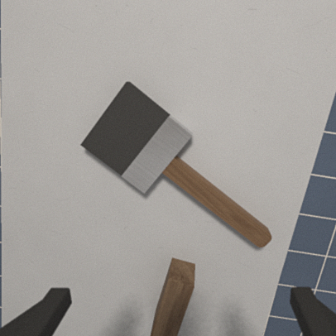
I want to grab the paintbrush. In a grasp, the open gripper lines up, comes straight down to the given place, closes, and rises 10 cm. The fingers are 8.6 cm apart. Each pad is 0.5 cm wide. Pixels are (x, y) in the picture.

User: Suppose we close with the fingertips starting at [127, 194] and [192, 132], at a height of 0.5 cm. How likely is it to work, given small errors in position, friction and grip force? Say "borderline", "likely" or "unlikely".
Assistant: borderline
